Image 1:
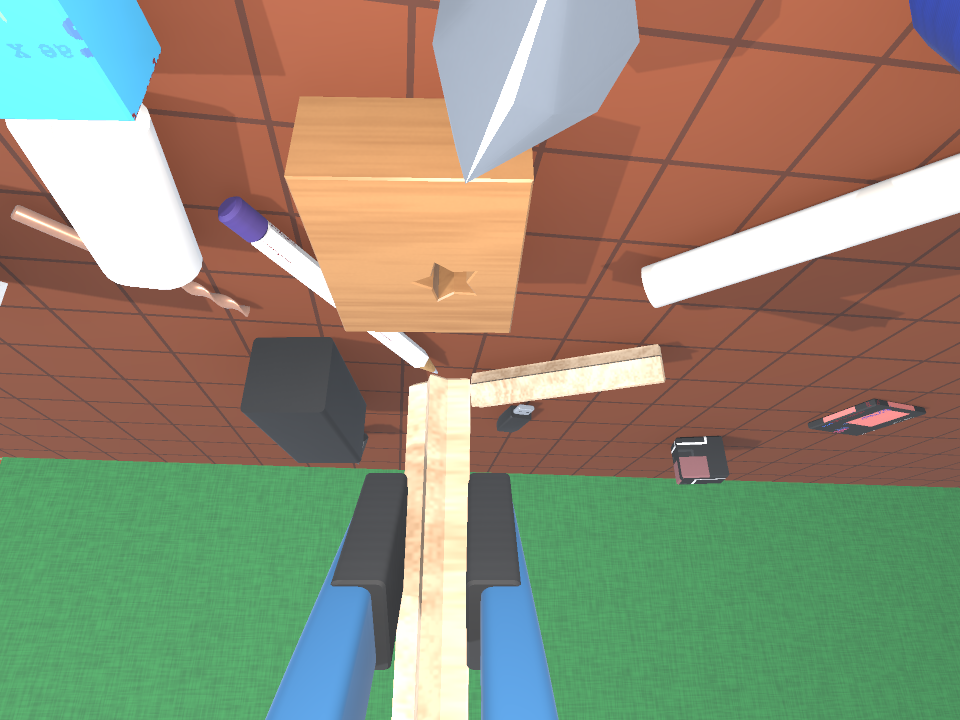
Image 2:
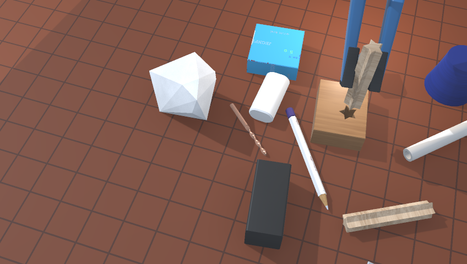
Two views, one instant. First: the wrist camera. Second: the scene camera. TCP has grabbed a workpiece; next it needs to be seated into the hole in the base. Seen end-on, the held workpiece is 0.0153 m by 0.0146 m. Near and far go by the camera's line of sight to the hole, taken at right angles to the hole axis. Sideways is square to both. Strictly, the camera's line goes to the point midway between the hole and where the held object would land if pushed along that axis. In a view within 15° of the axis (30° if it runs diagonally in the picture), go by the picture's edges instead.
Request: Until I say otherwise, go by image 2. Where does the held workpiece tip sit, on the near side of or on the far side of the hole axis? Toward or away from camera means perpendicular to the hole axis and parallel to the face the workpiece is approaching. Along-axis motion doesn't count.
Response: near side
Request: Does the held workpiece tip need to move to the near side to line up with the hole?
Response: no
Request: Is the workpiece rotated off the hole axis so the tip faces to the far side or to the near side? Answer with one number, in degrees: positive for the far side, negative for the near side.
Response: 2
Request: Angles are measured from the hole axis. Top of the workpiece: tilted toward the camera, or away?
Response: Toward
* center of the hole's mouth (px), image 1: (447, 283)
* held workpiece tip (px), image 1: (443, 384)
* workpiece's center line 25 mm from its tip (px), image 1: (440, 489)
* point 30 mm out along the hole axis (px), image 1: (444, 396)
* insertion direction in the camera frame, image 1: [0.00, -0.90, 0.44]
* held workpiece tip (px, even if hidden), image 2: (352, 104)
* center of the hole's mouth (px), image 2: (348, 112)
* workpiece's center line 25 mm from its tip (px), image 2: (358, 87)
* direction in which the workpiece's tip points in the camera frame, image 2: [0.00, 0.51, 0.86]
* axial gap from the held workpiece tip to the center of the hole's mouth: 24 mm
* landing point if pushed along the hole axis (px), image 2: (347, 119)
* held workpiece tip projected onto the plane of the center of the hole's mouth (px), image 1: (445, 299)
